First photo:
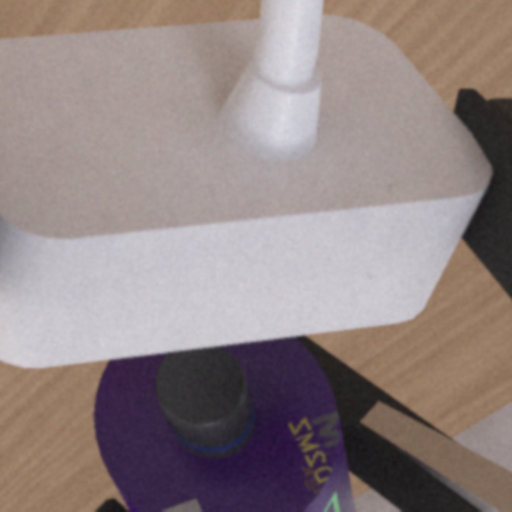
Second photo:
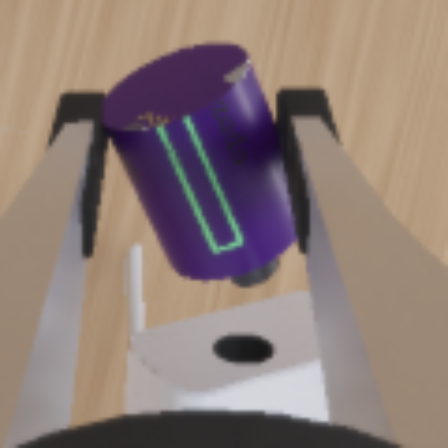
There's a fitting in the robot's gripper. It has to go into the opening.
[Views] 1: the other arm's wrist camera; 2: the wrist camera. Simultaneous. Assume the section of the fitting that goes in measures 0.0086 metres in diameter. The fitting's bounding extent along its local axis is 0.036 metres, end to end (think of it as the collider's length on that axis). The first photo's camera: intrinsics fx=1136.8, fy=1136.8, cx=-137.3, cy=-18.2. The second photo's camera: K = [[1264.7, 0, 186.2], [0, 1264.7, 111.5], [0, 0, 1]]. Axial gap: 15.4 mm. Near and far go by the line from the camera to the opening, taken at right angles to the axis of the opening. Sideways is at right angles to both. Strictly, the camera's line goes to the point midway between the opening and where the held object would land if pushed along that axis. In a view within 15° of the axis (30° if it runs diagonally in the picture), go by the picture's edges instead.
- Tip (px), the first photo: [199, 382]
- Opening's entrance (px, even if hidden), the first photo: [222, 256]
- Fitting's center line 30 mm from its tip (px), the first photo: [240, 493]
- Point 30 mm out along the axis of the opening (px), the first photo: [157, 444]
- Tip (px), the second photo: [255, 270]
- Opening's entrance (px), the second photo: [243, 348]
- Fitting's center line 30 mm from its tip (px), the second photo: [186, 115]
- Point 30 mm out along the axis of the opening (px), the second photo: [252, 180]
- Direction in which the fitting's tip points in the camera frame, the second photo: [0.37, 0.83, 0.43]
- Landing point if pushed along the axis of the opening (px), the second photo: [250, 355]
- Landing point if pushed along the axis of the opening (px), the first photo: [236, 278]
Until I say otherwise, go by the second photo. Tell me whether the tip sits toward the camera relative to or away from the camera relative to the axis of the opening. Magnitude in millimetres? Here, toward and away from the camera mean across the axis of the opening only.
Toward, 2.2 mm
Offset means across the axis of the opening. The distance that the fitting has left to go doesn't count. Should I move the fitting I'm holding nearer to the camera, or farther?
I should move it farther.
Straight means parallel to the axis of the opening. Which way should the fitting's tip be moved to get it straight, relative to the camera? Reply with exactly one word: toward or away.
toward
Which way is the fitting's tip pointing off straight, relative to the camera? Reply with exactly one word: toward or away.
away
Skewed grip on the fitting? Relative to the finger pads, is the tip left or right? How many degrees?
Right, 20°
